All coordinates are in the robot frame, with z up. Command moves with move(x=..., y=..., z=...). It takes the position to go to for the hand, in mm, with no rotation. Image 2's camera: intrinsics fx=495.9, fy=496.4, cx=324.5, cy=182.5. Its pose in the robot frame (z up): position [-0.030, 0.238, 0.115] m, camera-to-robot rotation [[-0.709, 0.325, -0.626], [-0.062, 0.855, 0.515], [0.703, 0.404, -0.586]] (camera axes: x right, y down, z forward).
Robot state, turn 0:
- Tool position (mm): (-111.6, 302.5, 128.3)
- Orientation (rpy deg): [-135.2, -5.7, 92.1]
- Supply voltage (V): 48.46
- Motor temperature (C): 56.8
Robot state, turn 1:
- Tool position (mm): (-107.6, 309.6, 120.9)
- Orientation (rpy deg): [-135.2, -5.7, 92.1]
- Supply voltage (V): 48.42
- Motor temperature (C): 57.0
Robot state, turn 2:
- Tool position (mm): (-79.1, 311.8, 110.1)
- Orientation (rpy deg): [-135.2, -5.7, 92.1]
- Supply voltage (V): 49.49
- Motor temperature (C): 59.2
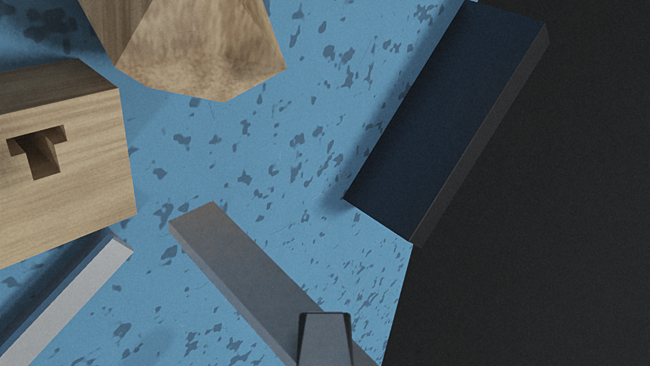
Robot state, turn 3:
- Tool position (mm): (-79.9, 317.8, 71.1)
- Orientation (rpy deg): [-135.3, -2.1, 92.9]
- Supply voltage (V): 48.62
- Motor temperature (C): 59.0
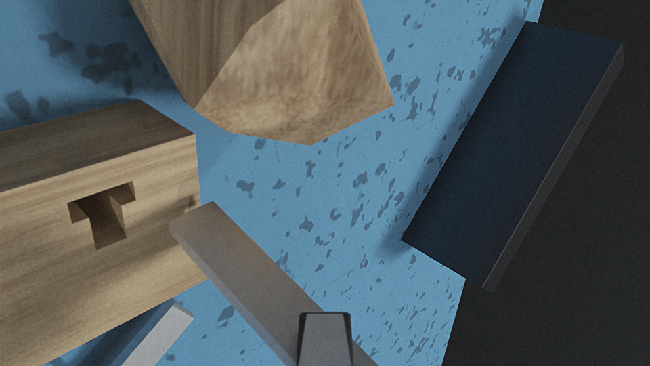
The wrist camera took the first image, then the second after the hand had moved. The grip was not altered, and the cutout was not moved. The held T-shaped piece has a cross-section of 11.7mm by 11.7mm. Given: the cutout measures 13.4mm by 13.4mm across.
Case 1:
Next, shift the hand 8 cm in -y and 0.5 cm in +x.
move(x=-74.9, y=237.8, z=71.1)
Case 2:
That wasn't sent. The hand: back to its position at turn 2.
move(x=-79.1, y=311.8, z=110.1)
